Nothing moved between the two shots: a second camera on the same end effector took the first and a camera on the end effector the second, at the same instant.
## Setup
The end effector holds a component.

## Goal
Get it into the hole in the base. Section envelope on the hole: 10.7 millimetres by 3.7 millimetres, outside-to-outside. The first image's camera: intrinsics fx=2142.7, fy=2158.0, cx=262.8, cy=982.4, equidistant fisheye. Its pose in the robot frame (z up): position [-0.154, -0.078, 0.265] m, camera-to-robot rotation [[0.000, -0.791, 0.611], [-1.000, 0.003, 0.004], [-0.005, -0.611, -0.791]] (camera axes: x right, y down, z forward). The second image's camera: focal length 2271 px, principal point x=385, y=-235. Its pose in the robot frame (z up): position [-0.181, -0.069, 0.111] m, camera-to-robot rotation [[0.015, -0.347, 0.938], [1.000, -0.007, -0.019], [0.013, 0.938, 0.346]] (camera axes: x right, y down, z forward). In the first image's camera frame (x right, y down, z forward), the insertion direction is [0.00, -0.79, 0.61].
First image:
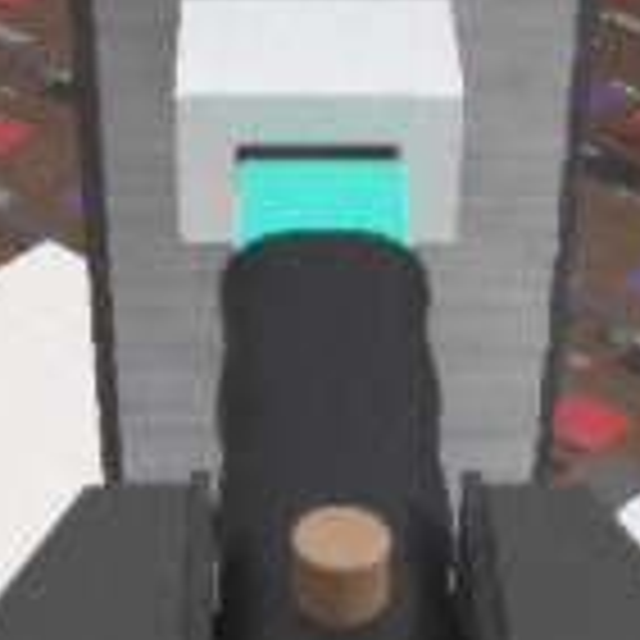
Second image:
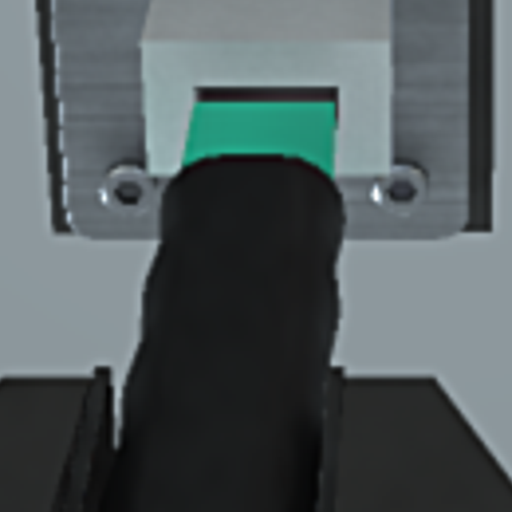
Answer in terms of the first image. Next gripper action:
It's lined up and straight, so push it straight in.
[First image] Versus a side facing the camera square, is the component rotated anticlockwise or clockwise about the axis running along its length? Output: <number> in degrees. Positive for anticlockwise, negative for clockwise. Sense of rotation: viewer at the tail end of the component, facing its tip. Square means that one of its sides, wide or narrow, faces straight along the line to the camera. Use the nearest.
-3
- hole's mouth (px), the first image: x=319, y=169
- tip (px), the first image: x=319, y=184
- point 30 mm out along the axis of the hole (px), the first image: x=330, y=453
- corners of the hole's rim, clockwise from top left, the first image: x=236, y=144, x=402, y=145, x=400, y=193, x=236, y=193
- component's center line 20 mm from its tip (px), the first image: x=326, y=365
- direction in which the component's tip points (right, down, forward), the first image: [0.00, -0.79, 0.61]
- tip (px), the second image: x=265, y=121
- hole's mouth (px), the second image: x=267, y=109
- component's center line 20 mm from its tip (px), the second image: x=245, y=274
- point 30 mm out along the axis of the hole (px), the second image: x=235, y=347
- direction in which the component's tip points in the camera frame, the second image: [0.01, -0.35, 0.94]
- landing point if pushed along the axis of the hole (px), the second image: x=267, y=109
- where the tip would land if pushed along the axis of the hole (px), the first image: x=319, y=169
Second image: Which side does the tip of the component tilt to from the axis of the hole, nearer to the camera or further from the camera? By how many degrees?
0 deg
